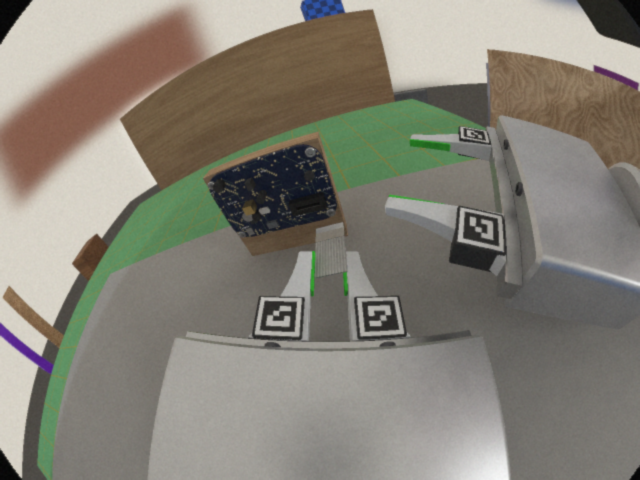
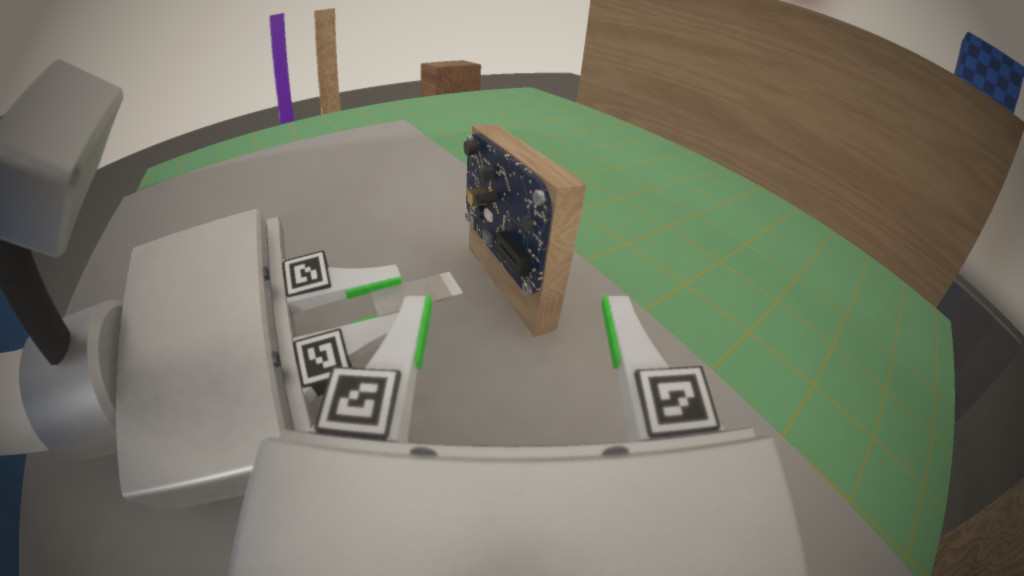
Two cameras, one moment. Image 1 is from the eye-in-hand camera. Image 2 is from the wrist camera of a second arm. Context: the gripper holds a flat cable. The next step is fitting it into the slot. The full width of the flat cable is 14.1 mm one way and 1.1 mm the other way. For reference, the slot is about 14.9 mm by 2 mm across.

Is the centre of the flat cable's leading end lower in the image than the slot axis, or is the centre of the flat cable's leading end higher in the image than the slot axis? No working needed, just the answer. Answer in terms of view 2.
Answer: Lower

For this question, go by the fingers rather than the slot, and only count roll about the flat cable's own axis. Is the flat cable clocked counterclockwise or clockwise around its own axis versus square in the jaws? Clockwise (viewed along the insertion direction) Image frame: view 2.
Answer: Counterclockwise

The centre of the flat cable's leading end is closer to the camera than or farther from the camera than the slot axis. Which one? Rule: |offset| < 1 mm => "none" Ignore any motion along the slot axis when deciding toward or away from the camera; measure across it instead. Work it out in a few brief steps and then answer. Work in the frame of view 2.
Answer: View 2: leading end at (456, 283), slot at (507, 254)
View 1: leading end at (329, 226), slot at (307, 206)
Let g be the gap along the axis, d the offset away from view 2's camera, and s the offset downward in view 2
s ≈ 6.2 mm
In view 2 it looks 21.1 mm out along the axis: 0.91 g + 0.41 d - 0.01 s = 21.1
In view 1 it looks 8.8 mm out along the axis: 0.57 g + 0.73 d + 0.38 s = 8.8
Solving: g = 29.7 mm, d = -14.4 mm
So: Closer
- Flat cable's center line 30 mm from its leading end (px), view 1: (330, 272)
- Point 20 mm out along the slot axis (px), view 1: (305, 226)
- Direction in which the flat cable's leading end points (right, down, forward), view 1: [0.00, -0.70, 0.72]
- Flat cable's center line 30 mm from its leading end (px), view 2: (377, 303)
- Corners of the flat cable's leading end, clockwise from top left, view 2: (449, 271), (463, 292), (463, 295), (449, 274)
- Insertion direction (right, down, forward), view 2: [0.89, -0.24, 0.40]
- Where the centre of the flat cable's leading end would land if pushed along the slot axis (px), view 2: (525, 265)
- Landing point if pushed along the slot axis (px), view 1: (328, 195)
